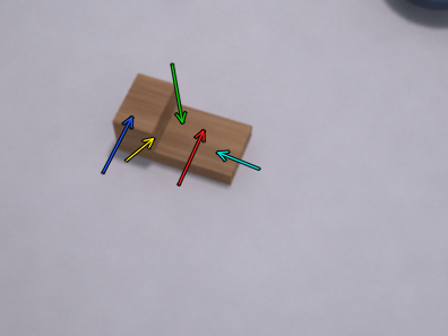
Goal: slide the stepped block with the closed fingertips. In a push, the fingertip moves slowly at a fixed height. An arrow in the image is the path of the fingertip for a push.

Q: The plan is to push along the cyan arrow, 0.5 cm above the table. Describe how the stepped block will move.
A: It slides along with almost no turn.
